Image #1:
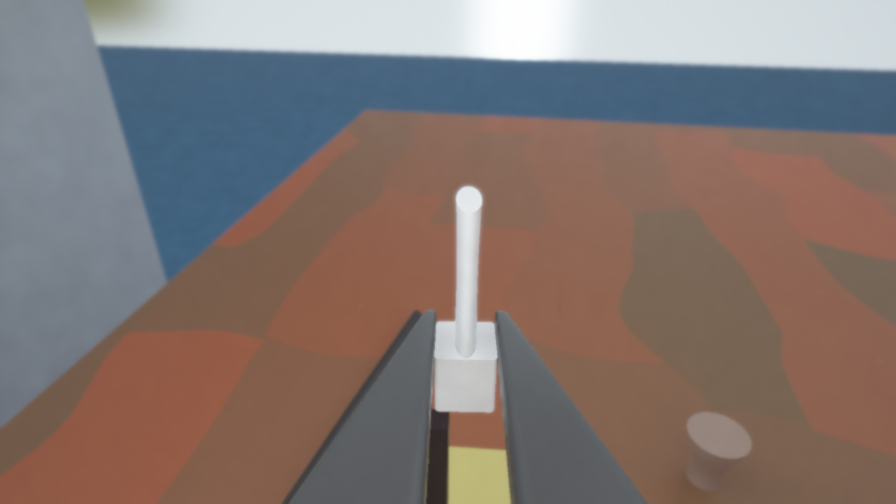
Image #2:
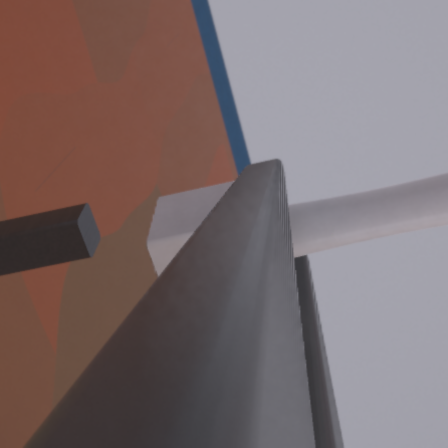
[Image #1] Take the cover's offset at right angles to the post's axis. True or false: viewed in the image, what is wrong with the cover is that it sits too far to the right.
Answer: True
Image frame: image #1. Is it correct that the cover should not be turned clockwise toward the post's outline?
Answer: No
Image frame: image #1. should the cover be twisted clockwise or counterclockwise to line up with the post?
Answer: clockwise
